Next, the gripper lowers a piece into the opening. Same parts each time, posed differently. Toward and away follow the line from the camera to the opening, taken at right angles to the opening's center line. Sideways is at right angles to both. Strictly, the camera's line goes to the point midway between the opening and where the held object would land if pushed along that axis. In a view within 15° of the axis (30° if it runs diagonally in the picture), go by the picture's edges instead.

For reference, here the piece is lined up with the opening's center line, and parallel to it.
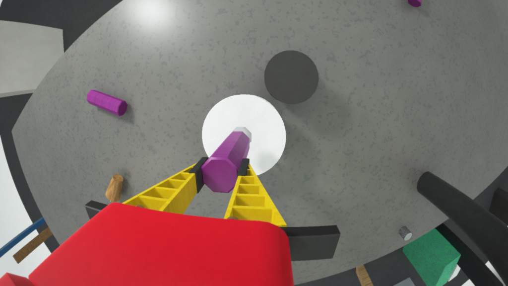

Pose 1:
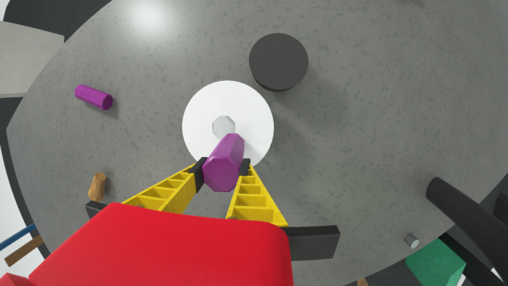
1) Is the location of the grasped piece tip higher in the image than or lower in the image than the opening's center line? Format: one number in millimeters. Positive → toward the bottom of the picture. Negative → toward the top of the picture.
16.7
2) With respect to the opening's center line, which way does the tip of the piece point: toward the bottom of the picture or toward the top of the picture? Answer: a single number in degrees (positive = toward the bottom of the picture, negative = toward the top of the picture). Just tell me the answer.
-3
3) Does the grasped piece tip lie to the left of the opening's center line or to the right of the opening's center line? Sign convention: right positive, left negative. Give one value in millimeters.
9.2
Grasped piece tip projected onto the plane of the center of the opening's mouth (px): (233, 144)

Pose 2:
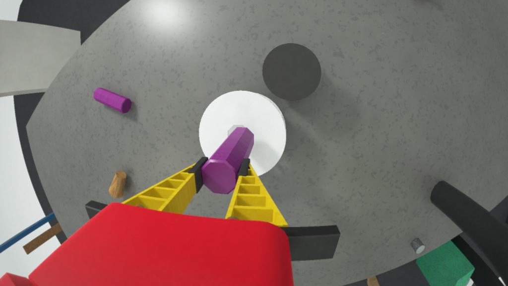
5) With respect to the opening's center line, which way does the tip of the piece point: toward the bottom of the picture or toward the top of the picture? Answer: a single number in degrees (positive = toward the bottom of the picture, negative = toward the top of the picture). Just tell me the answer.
-5
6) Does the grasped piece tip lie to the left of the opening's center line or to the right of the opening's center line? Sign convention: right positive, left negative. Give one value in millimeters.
7.1
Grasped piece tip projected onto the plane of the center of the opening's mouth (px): (244, 136)

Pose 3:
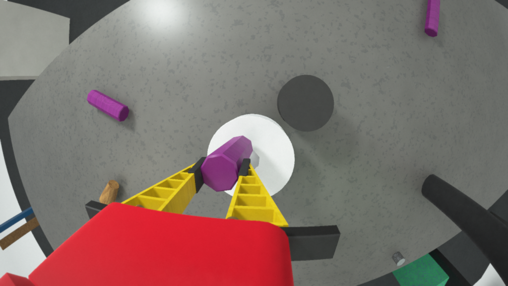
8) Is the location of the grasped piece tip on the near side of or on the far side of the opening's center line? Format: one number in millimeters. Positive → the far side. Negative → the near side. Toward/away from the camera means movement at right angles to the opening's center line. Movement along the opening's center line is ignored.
-13.4
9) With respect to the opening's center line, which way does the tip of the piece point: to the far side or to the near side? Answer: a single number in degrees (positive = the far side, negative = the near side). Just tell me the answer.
1
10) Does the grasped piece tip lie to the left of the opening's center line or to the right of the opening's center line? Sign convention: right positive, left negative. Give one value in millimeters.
-11.9
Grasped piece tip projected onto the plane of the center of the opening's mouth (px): (242, 145)

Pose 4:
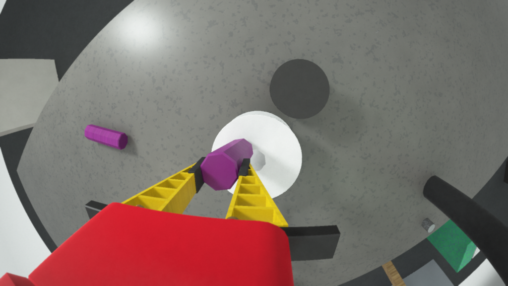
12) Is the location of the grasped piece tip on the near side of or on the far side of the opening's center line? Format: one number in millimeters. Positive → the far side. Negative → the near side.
-8.3
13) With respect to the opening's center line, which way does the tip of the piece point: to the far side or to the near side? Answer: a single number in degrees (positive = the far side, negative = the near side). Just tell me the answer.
6
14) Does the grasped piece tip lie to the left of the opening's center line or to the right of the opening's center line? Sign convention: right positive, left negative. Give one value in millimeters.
-15.3
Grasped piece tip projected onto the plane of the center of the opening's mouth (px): (241, 149)

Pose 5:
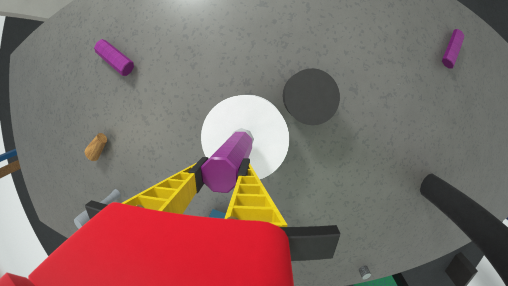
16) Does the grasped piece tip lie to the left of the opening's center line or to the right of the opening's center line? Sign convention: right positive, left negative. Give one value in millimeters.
0.0
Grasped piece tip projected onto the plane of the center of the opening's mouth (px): (242, 139)

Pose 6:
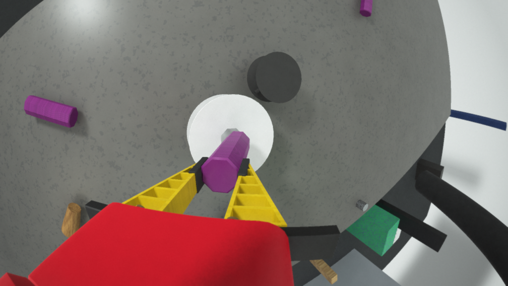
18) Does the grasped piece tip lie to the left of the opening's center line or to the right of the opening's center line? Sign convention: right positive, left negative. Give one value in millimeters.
2.0
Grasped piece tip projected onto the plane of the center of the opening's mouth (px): (233, 139)

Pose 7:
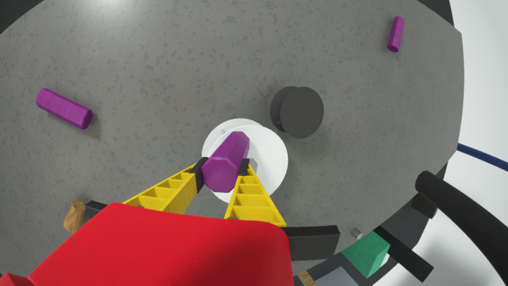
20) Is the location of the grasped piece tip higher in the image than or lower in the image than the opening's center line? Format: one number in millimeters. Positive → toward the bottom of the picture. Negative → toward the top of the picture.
-31.0
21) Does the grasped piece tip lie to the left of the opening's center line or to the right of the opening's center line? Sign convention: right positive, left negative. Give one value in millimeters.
-10.4
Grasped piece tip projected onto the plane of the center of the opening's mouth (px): (237, 141)
